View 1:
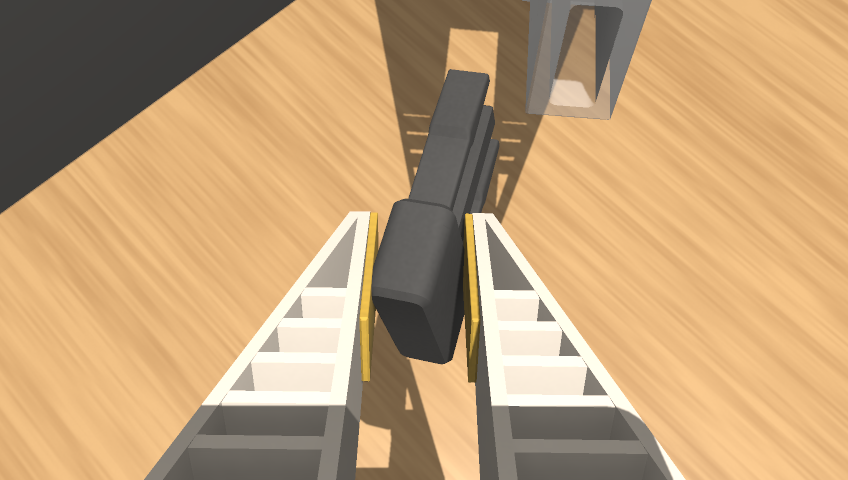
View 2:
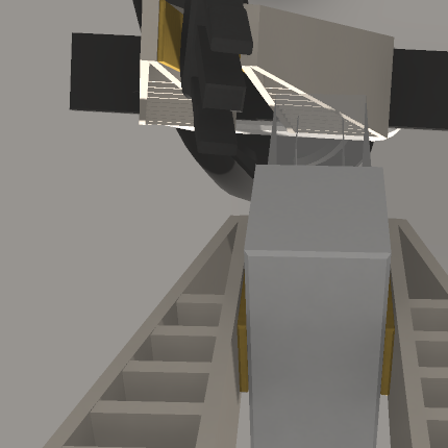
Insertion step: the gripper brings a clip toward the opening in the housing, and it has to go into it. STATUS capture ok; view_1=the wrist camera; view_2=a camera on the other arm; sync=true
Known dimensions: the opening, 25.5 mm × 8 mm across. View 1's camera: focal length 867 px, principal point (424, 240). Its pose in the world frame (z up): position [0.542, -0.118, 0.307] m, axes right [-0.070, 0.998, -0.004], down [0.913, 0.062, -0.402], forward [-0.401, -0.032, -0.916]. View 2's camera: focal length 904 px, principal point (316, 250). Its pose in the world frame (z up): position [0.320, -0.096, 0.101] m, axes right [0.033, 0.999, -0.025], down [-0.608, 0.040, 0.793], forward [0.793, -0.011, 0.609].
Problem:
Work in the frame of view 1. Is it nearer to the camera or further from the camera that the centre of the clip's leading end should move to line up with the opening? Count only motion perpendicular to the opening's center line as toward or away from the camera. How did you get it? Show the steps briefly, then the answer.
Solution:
View 1: leading end at (475, 110), opening at (583, 60)
View 2: leading end at (224, 99), opening at (319, 176)
Let g be the gap along the axis, d the offset away from view 1's camera, and s the offset to the right in view 1
s ≈ -17.8 mm
In view 1 it looks 8.1 mm out along the axis: 0.78 g + 0.62 d + 0.05 s = 8.1
In view 2 it looks 13.0 mm out along the axis: 0.5 g + 0.86 d - 0.08 s = 13.0
Solving: g = 1.5 mm, d = 12.6 mm
So: Nearer
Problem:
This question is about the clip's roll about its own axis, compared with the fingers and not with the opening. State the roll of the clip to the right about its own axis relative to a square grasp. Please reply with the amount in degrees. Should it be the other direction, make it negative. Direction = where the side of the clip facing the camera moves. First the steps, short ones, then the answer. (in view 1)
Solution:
Across its leading end, its midline runs from (456, 107) to (494, 112)
Square in the fingers, that would run from (456, 105) to (494, 114)
So it's rolled about 10° to the left
So: -10
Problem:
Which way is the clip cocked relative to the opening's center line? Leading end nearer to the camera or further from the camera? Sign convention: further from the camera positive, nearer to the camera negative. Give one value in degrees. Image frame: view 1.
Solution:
-1
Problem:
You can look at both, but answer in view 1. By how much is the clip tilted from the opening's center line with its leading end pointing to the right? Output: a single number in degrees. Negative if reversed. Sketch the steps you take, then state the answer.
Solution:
Leading end at (475, 110)
30 mm back along its center line: (431, 260)
If it were straight, that would be at (464, 263)
The difference has a component of 32.8 px to the left
At about 6.16 px/mm, that's 32.8 / 6.16 = 5.3 mm
Its tail end leans asin(5.3 / 30) = 10° that way, so its leading end points to the right
So: 10
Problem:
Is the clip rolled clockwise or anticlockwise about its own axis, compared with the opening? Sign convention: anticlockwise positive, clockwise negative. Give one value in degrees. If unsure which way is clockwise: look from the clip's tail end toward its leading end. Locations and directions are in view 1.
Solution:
10
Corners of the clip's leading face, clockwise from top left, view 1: (448, 68), (488, 73), (499, 147), (463, 142)
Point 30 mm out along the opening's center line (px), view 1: (582, 222)
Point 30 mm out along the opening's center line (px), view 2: (320, 104)
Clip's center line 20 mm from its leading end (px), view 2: (216, 51)
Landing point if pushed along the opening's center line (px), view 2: (223, 102)
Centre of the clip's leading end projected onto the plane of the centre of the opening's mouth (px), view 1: (475, 103)
